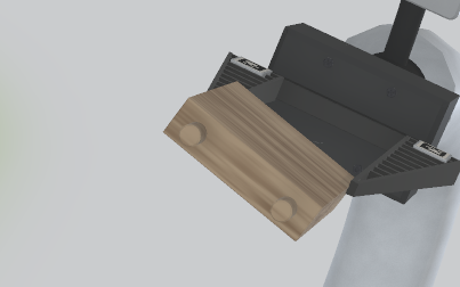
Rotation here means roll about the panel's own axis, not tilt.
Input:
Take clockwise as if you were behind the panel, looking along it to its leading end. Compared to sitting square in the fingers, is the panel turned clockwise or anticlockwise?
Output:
Anticlockwise
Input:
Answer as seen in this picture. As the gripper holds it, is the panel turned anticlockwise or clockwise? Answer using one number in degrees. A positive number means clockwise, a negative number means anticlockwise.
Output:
14.5
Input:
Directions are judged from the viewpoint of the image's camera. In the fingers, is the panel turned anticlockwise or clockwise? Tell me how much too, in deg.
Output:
Clockwise, 14.5°
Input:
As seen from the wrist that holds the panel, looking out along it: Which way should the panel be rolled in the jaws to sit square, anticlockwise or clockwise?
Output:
Clockwise
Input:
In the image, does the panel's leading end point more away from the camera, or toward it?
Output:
Toward
